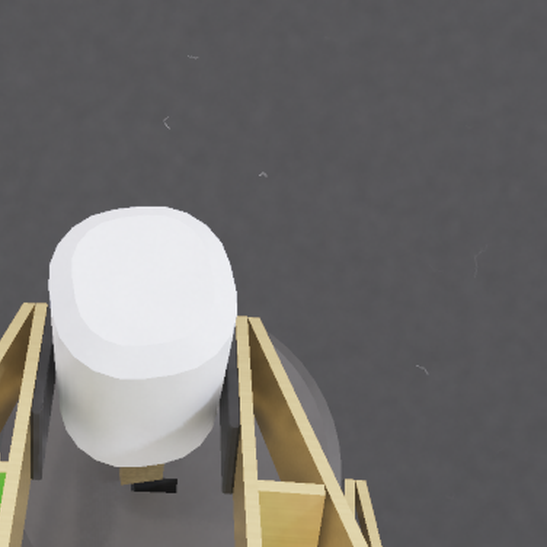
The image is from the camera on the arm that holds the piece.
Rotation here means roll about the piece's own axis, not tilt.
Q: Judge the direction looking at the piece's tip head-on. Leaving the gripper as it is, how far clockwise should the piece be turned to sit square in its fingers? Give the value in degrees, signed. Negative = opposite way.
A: -12.2

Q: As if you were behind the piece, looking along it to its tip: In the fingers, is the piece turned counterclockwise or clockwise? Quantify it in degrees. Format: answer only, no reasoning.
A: 12.2 deg counterclockwise
